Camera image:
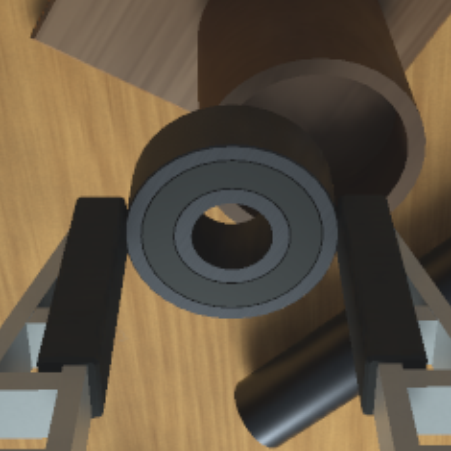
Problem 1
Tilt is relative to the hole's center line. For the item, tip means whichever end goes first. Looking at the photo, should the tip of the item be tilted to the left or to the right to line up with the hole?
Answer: To the left.
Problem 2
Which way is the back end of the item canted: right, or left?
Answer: It's canted left.
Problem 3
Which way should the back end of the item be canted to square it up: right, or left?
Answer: It should be canted right.
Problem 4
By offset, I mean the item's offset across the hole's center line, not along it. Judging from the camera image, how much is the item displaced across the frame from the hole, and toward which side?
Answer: 15.1 mm toward the left
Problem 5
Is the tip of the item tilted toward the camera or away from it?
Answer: away
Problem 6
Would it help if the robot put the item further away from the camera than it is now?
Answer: Yes
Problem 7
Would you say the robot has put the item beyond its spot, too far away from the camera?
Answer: No
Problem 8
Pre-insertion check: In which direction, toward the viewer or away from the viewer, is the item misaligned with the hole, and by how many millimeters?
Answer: Toward the viewer, 3.7 mm
